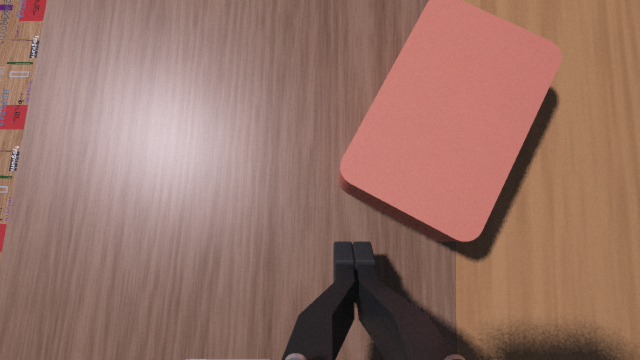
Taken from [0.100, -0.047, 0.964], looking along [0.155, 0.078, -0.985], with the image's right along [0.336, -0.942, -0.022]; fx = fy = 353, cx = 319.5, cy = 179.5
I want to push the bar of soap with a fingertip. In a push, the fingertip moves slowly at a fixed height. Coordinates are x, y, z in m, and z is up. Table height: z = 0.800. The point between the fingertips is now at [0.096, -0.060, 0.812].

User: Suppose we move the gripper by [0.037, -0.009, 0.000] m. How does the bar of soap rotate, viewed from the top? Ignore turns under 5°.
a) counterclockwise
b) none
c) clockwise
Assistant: b

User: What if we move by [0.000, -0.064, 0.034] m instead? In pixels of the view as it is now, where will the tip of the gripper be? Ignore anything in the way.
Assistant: [556, 339]
